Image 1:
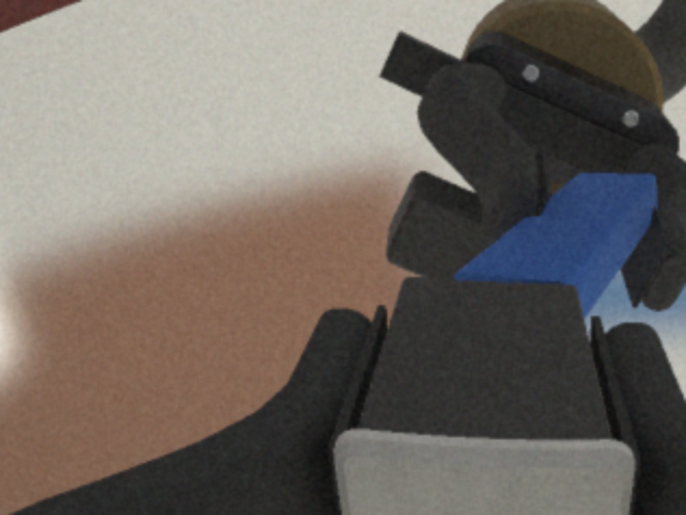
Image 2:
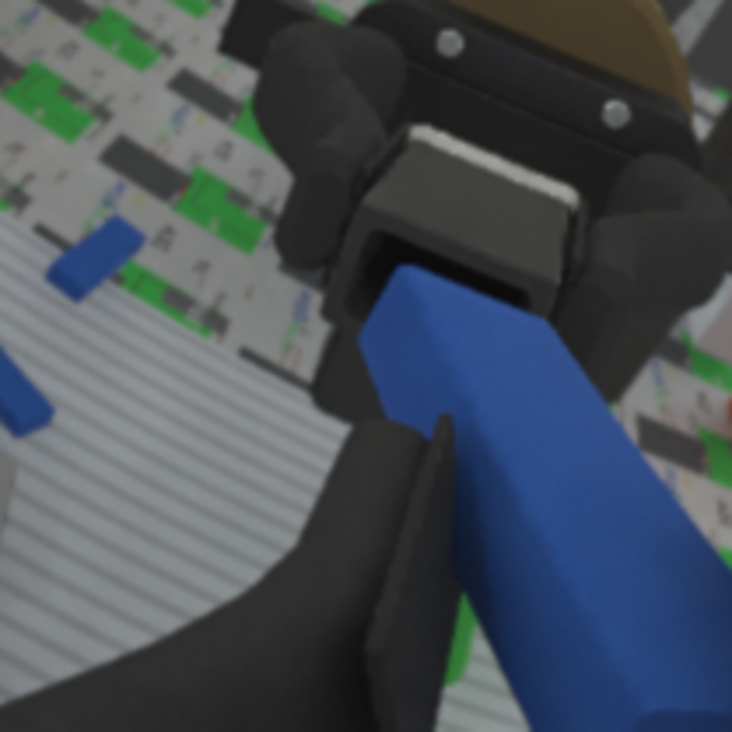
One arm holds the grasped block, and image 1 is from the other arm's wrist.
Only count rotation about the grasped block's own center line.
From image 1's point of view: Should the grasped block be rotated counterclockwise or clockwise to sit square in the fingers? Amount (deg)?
33° clockwise

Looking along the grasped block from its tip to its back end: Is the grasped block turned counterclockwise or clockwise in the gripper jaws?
counterclockwise
